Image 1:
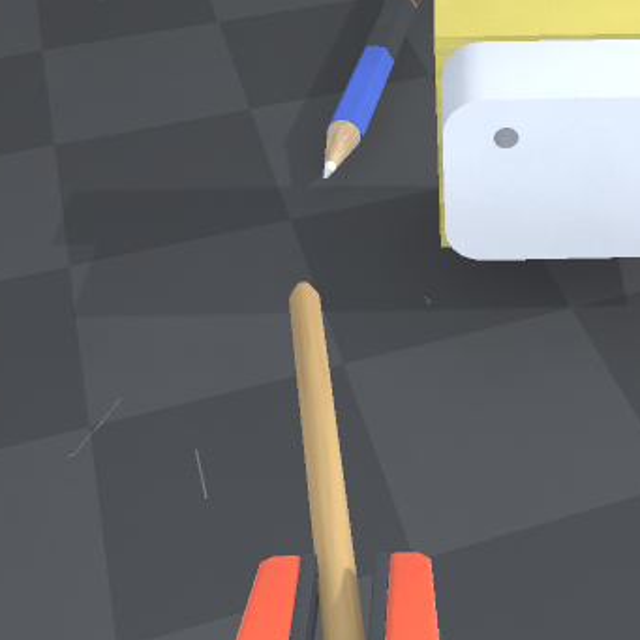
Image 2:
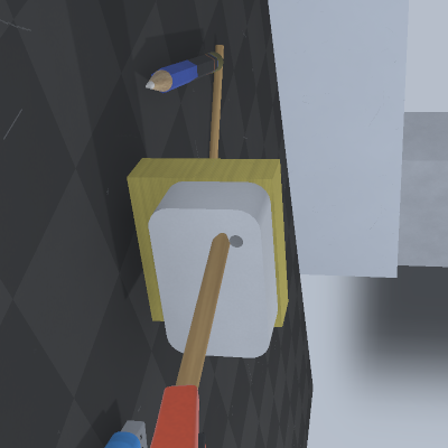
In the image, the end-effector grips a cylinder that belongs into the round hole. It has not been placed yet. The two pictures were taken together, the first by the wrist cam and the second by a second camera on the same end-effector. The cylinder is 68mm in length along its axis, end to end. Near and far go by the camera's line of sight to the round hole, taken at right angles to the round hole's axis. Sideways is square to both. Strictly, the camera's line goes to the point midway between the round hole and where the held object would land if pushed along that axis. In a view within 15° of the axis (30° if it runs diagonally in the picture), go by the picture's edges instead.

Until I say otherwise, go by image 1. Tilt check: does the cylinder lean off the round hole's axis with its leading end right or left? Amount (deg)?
Left, 9°
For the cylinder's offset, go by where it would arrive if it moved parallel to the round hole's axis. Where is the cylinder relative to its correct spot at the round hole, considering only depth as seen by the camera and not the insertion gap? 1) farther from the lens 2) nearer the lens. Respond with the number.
2
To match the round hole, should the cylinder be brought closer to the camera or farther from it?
Farther
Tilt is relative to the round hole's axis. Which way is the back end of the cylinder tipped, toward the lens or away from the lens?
Toward the lens
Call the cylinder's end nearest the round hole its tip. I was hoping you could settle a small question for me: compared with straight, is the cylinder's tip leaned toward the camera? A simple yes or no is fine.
No
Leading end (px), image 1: (303, 288)
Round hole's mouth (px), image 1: (506, 138)
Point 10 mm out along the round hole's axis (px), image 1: (509, 170)
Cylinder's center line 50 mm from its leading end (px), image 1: (336, 575)
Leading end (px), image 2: (222, 236)
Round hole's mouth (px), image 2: (236, 241)
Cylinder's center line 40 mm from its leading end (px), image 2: (191, 369)
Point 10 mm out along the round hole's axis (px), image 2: (229, 257)
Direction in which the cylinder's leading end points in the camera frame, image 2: [0.10, -0.63, 0.77]
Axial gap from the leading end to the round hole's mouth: 51 mm
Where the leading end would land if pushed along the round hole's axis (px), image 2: (260, 151)
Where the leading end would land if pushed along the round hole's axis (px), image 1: (328, 94)
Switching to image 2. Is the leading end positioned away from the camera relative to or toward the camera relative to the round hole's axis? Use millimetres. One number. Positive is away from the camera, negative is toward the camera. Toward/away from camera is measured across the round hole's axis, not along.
-33
